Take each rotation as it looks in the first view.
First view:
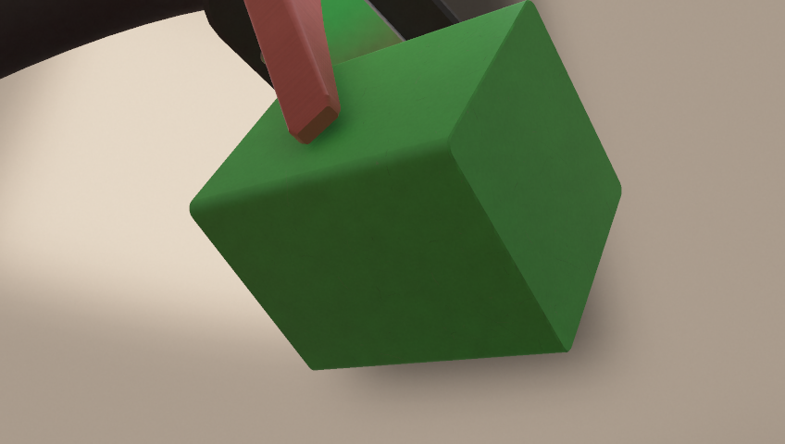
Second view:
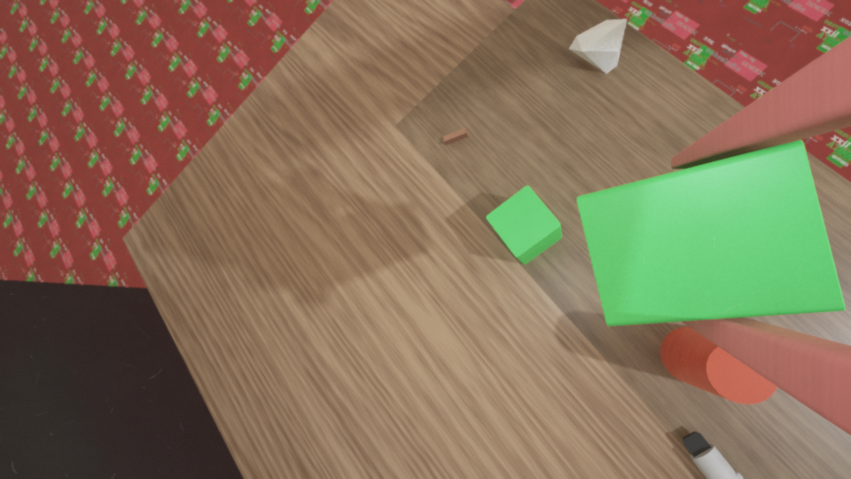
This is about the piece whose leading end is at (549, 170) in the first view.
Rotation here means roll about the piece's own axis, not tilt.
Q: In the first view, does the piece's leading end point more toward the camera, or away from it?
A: Toward
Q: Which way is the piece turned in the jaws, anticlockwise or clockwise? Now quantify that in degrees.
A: Clockwise, 6°
